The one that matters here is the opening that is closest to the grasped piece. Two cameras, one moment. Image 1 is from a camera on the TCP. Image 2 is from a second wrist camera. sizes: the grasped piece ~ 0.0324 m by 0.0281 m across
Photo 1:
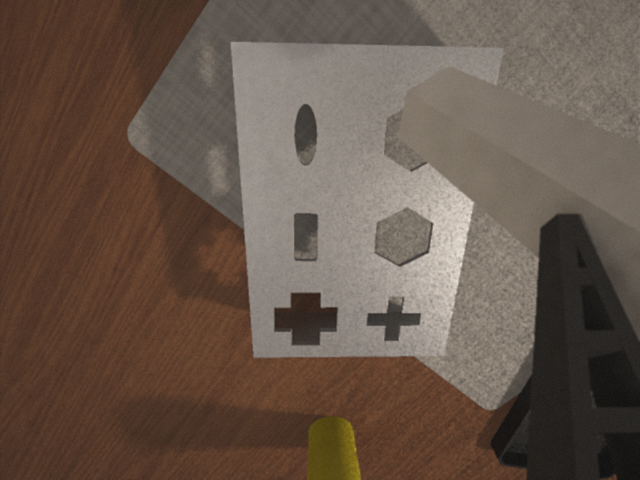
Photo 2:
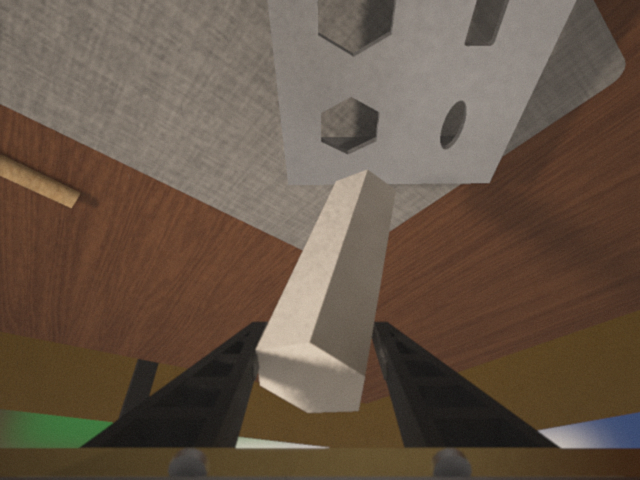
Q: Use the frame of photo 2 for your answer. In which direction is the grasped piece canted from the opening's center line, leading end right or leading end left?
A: right

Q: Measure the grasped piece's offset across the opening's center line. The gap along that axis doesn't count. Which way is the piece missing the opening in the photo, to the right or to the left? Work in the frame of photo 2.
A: It's missing it to the right.

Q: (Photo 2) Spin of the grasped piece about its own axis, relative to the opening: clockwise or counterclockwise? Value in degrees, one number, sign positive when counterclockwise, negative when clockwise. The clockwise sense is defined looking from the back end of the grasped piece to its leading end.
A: -1

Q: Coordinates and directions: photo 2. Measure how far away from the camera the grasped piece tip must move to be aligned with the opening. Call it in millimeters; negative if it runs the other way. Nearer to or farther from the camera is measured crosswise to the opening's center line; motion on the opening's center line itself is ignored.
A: -14

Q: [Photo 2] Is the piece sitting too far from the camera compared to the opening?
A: Yes

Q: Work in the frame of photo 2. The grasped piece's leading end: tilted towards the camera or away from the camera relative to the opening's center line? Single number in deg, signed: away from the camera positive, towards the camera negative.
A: 17

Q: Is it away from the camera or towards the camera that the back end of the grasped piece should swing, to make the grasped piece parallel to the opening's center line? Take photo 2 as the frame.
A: away
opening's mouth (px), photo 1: [415, 137]
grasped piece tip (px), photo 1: [436, 114]
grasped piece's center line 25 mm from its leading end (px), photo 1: [477, 139]
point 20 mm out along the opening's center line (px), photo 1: [428, 142]
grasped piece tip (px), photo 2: [363, 200]
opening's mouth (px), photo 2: [349, 127]
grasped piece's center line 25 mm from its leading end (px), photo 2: [355, 229]
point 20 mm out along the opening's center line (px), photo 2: [351, 151]
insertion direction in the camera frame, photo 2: [0.00, -0.78, 0.63]
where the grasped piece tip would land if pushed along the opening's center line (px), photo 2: [358, 148]
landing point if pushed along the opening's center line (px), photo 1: [407, 108]

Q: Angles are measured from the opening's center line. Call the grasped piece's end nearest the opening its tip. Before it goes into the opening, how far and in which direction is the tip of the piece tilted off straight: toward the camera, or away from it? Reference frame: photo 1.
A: 18° toward the camera

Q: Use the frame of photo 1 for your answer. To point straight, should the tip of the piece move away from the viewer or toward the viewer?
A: away
